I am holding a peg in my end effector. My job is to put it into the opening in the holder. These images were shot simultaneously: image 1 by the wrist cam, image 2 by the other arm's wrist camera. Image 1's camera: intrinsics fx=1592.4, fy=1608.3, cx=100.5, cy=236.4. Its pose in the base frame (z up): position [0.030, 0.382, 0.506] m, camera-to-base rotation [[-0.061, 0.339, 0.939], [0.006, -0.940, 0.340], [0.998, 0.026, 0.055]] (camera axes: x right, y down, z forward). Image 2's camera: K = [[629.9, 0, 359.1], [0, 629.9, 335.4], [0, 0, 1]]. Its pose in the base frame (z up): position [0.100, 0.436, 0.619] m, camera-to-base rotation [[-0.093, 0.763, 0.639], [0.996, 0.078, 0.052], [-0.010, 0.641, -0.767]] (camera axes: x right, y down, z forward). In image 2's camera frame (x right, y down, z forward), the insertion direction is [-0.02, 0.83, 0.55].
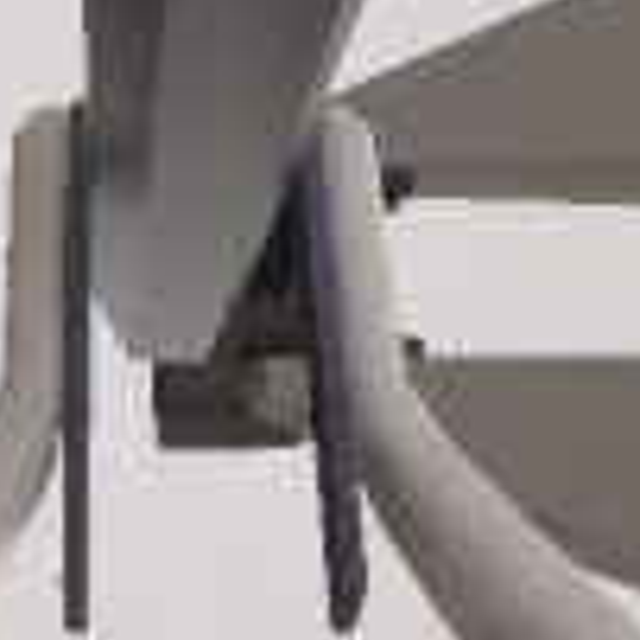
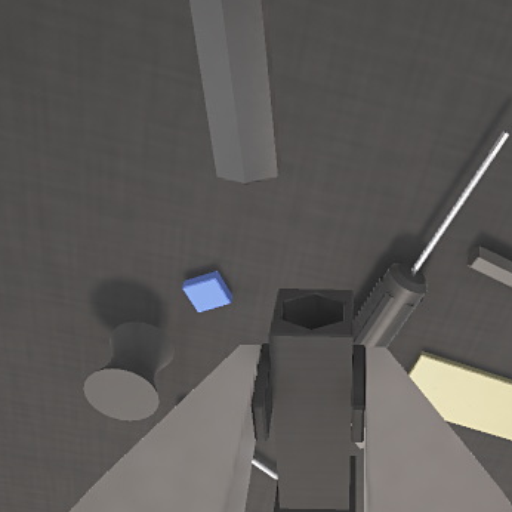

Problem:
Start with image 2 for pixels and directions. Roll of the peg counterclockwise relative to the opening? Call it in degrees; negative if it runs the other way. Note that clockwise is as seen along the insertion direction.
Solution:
0
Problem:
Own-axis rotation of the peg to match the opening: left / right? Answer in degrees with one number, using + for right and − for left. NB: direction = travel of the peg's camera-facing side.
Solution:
0
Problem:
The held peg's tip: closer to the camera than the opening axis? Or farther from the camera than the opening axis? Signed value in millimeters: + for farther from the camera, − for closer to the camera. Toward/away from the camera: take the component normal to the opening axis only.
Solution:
8.5
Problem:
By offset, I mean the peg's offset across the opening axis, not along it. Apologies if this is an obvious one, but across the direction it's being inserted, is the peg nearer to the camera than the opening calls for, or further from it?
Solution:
further
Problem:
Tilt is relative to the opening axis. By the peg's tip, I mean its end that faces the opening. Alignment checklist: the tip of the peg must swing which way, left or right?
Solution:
left
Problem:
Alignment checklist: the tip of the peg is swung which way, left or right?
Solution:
right
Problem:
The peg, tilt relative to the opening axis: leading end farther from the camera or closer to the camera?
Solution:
farther
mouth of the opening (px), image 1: (244, 240)
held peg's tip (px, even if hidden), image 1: (166, 296)
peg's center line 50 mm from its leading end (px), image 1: (207, 86)
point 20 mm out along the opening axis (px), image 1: (253, 174)
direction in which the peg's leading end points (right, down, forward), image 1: [0.00, 0.24, 0.97]
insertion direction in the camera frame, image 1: [0.05, 0.27, 0.96]
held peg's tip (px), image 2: (250, 172)
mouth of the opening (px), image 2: (313, 310)
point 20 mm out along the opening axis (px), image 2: (311, 206)
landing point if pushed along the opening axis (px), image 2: (258, 289)
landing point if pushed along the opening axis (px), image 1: (169, 356)
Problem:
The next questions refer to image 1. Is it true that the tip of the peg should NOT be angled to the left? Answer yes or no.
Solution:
yes
